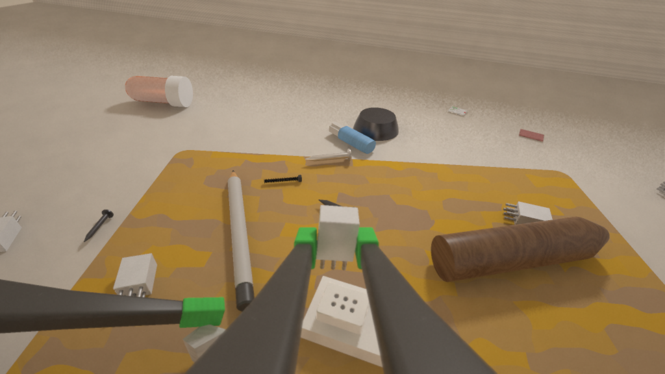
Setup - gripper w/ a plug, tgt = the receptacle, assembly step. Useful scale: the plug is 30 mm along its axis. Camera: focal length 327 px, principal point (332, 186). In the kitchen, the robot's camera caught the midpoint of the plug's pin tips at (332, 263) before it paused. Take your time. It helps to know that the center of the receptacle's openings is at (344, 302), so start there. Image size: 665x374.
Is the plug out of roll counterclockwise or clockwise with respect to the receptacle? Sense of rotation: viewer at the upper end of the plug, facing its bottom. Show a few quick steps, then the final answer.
Across its bottom, its midline runs from (320, 263) to (345, 264)
Matched to the receptacle, that would run from (321, 260) to (344, 267)
So it's rolled about 19° counterclockwise
Answer: counterclockwise
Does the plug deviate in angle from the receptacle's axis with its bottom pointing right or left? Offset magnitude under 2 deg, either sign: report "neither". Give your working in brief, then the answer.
Bottom at (332, 263)
30 mm back along its center line: (339, 214)
If it were straight, that would be at (335, 218)
The difference has a component of 3.3 px right
At about 2.4 px/mm, that's 3.3 / 2.4 = 1.4 mm
Its upper end leans asin(1.4 / 30) = 3° that way, so its bottom points left
Answer: left
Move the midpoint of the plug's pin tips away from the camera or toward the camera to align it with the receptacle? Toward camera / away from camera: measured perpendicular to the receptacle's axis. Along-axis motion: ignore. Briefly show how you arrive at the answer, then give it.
Bottom at (332, 263), receptacle at (344, 302)
Gap along the axis ≈ 29.4 mm
Pushed straight in, it lands at (330, 299)
Its miss has a component of 2.4 px away from the camera
Scale that way ≈ 1.71 px/mm
Offset = 2.4 / 1.71 = 1.4 mm
Answer: toward
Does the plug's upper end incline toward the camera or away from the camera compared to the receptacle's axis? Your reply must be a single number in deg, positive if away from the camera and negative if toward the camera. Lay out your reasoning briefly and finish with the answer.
Bottom at (332, 263)
30 mm back along its center line: (339, 214)
If it were straight, that would be at (335, 218)
The difference has a component of 3.9 px away from the camera
At about 1.67 px/mm, that's 3.9 / 1.67 = 2.3 mm
Its upper end leans asin(2.3 / 30) = 4° that way, so its bottom points toward the camera
Answer: 4
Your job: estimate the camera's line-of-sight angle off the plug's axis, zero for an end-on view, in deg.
43 deg
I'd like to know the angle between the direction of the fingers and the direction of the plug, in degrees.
66 deg
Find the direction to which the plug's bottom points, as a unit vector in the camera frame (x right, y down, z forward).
[-0.09, 0.82, 0.56]
